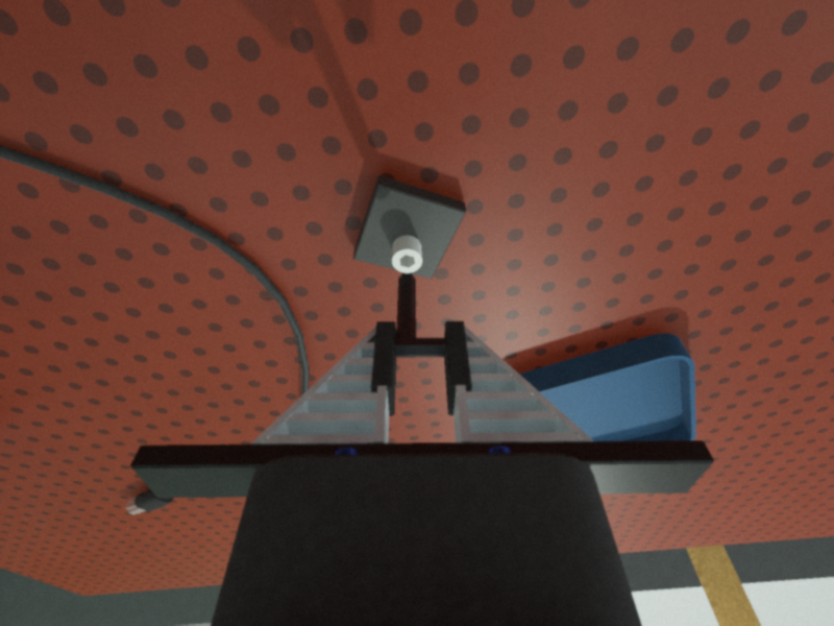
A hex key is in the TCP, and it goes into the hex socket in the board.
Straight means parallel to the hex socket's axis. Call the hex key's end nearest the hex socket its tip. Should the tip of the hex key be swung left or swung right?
It should be swung left.
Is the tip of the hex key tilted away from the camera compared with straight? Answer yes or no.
yes
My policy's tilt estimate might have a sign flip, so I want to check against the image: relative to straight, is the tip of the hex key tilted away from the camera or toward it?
The tip is tilted away from the camera.
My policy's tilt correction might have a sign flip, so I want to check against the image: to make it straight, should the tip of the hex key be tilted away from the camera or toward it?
The tip should be tilted toward the camera.
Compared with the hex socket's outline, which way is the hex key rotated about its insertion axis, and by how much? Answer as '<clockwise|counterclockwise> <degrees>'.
counterclockwise 20
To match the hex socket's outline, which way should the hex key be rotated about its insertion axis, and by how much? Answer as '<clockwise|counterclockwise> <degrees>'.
clockwise 20
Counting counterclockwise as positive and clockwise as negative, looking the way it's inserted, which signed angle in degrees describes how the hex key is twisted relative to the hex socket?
20°
